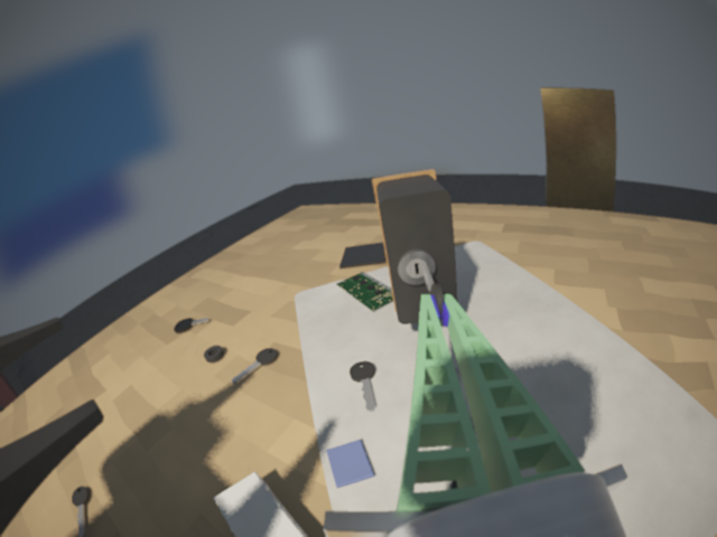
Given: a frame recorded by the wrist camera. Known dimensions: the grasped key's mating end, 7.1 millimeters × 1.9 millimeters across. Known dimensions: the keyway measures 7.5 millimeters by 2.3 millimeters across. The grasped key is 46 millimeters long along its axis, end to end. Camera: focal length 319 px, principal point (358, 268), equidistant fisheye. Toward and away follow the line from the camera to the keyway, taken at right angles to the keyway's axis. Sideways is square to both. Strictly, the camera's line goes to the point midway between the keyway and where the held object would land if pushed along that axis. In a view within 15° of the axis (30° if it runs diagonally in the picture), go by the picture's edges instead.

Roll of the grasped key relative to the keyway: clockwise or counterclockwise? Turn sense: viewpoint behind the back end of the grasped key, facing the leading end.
clockwise

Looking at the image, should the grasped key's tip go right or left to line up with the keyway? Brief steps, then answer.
Leading end at (424, 268), keyway at (416, 268)
Gap along the axis ≈ 4.5 mm
Pushed straight in, it lands at (423, 265)
Its miss has a component of 7.1 px right
Scale that way ≈ 1.63 px/mm
Offset = 7.1 / 1.63 = 4.4 mm
So: left

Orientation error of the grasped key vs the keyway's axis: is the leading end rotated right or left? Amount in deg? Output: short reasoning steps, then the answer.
Leading end at (424, 268)
30 mm back along its center line: (433, 295)
If it were straight, that would be at (433, 295)
The difference has a component of 0.1 px right
At about 1.93 px/mm, that's 0.1 / 1.93 = 0.1 mm
Its back end leans asin(0.1 / 30) = 0° that way
So: 0°
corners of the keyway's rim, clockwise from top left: (414, 263), (418, 262), (419, 273), (415, 274)
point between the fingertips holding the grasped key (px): (435, 300)
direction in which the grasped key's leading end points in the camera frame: [0.02, -0.46, 0.89]
